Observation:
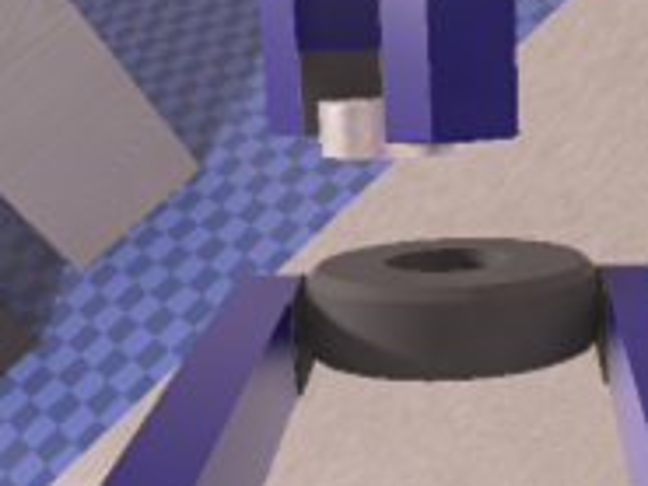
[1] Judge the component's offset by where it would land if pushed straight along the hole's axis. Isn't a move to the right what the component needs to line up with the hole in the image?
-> Yes
